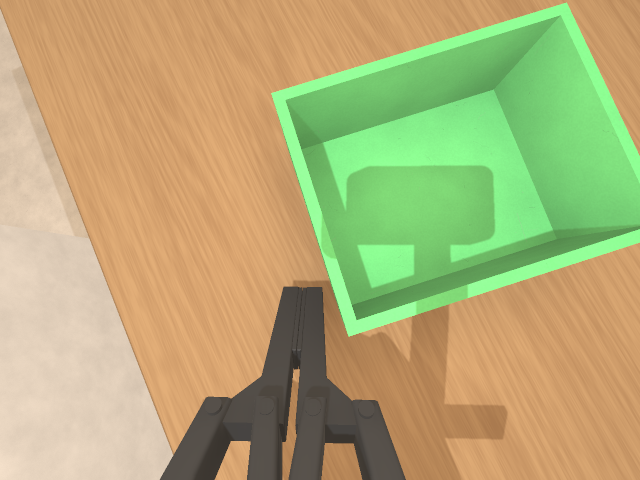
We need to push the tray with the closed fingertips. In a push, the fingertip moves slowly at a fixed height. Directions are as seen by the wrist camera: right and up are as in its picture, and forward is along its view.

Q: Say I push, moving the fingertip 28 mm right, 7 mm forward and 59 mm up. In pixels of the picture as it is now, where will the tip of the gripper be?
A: (363, 168)

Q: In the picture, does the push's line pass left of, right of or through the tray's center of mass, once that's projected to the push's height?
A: Left of it

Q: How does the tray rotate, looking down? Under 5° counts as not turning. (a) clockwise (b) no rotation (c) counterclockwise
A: a

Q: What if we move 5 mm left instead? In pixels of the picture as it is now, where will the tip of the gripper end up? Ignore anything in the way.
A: (291, 296)

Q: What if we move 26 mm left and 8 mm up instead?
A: (243, 279)
